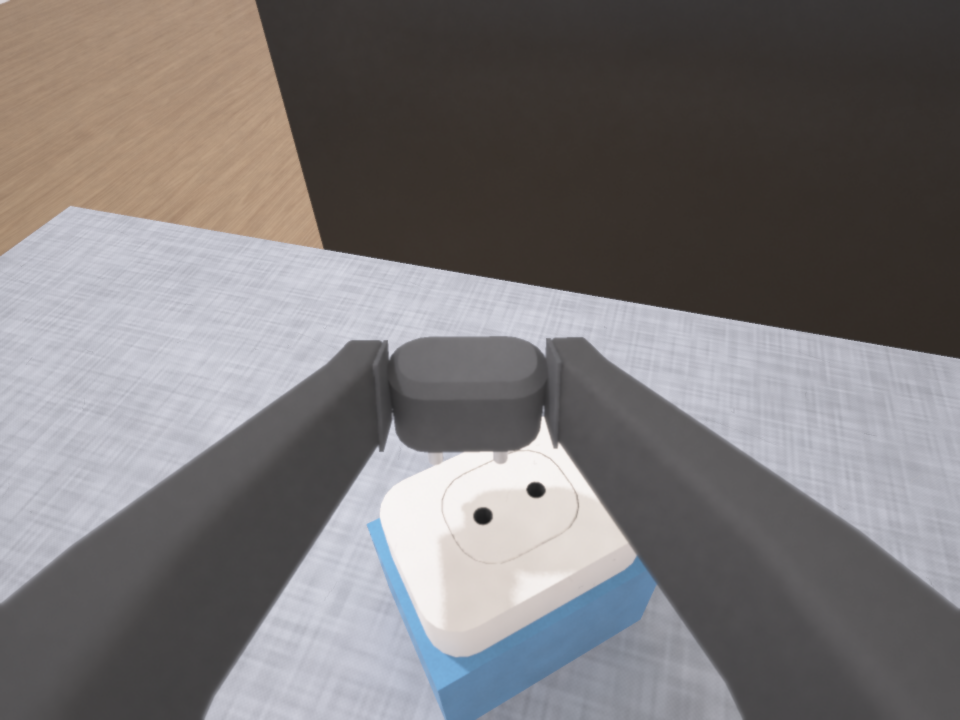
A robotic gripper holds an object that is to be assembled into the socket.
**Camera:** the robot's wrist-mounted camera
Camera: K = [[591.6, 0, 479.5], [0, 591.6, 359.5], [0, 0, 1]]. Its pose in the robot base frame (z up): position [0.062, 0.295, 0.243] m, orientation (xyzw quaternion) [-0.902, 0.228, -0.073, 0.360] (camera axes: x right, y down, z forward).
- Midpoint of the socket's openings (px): [509, 502]
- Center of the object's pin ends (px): [468, 459]
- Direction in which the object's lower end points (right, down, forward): [-0.01, 0.71, 0.70]
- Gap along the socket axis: 18 mm
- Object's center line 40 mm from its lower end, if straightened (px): [460, 368]
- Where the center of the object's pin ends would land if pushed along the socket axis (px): [470, 491]
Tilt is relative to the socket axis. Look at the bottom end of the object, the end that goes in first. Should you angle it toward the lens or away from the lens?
away
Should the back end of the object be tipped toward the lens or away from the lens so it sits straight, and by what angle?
Toward the lens, 2°
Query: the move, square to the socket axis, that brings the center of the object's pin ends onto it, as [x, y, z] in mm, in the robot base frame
[8.9, -9.3, 0.0]
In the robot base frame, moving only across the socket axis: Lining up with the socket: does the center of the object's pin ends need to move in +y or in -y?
-y
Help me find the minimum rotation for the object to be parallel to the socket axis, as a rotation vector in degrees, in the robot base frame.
[1, -3, 0]
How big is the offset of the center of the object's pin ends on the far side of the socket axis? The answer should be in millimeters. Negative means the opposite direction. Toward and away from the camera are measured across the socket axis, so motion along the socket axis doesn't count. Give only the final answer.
4
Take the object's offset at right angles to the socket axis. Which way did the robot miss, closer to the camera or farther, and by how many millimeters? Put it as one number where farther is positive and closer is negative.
+4 mm
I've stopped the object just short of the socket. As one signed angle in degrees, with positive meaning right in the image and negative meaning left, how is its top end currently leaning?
3°
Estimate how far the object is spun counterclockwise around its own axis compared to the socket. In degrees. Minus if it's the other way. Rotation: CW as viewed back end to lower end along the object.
-26
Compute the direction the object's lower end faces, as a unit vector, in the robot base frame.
[-0.06, -0.01, -1.00]
